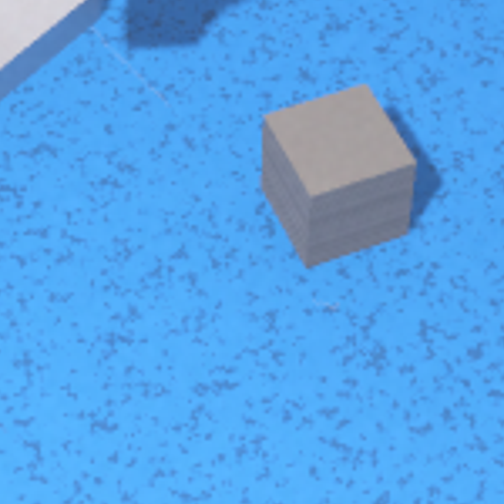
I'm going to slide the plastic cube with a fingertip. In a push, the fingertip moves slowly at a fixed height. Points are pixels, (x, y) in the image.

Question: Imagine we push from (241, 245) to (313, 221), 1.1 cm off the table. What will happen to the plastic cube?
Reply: It slides, and turns counterclockwise by about 15° (seen from above).
